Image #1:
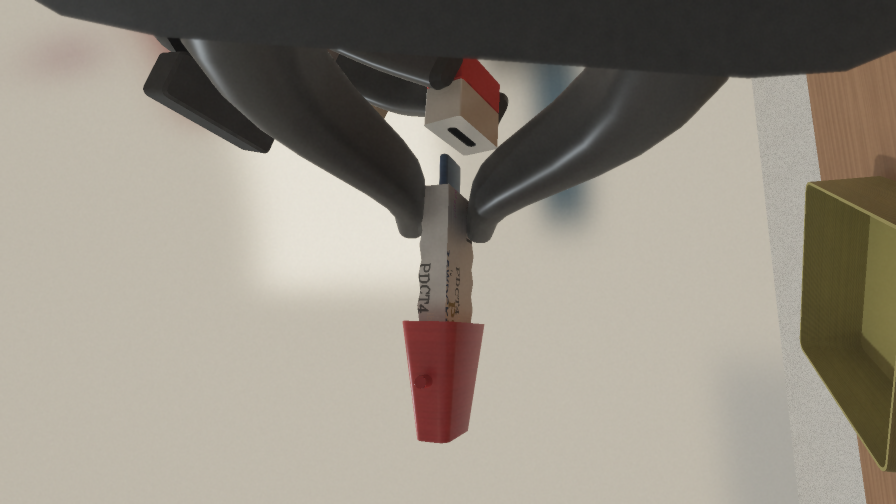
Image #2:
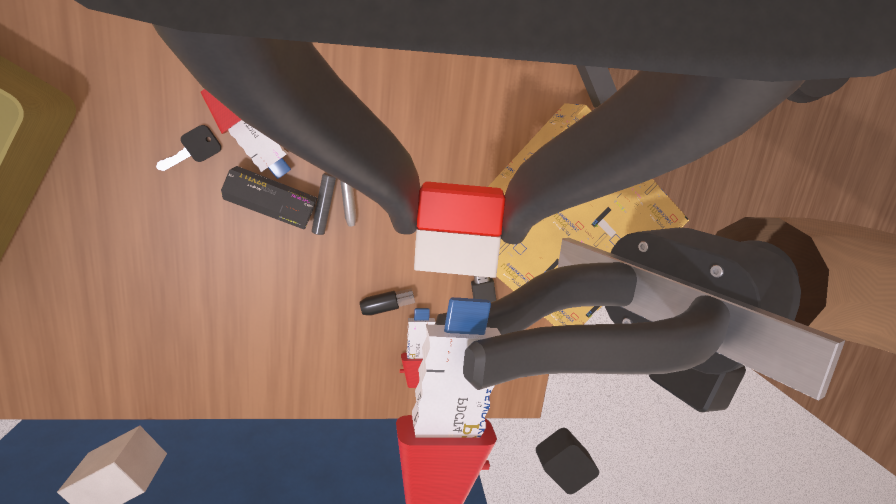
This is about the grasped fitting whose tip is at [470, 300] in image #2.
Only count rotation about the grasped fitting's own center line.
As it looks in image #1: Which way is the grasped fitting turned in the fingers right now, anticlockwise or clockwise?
anticlockwise
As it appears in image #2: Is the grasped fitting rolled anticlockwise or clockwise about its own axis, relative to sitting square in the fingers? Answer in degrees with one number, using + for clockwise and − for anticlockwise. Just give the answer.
21
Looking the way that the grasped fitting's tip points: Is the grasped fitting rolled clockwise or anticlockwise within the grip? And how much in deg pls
anticlockwise, 21°
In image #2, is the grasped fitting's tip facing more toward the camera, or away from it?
toward
